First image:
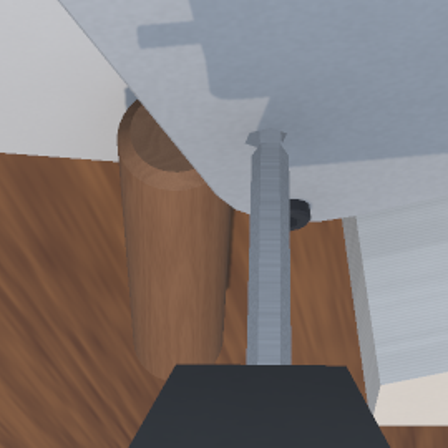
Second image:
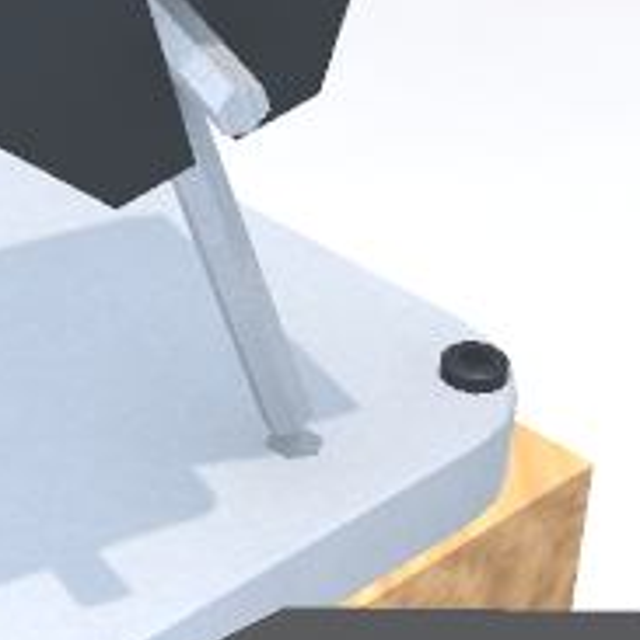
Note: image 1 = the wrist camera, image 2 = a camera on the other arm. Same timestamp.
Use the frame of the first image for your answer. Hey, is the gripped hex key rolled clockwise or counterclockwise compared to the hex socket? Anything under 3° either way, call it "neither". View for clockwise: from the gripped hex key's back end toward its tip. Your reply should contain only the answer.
Clockwise

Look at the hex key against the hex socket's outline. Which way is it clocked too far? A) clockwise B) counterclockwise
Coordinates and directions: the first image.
A

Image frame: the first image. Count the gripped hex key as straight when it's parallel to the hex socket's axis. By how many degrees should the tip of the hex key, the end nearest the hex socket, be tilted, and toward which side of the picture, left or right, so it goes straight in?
4° to the left

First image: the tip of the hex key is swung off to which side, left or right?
right

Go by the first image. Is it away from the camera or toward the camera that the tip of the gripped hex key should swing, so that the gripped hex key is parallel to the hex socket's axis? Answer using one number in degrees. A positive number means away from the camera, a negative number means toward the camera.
-23

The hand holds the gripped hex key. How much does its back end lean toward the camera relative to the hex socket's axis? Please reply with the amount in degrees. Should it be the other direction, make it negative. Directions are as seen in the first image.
23

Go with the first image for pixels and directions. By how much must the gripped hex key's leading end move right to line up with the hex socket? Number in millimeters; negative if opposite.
-0.2

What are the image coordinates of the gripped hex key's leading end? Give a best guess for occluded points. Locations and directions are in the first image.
(270, 154)

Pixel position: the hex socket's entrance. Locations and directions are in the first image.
(265, 138)

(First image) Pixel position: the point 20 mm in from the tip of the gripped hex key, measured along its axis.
(269, 318)

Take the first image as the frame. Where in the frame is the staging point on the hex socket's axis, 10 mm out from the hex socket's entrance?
(277, 239)

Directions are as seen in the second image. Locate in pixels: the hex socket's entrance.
(294, 442)

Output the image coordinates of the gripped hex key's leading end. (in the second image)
(288, 418)

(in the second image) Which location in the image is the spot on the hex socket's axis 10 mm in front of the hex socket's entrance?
(305, 314)

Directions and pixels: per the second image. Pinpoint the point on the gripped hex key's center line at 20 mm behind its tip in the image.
(212, 215)

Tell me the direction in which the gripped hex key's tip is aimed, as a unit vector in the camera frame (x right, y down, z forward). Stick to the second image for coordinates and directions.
[0.17, 0.60, 0.78]

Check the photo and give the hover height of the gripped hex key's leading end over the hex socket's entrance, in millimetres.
1.9 mm

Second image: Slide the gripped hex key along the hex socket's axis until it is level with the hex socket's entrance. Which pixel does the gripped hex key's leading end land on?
(287, 442)

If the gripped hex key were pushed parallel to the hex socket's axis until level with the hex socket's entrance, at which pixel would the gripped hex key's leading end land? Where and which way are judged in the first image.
(268, 135)
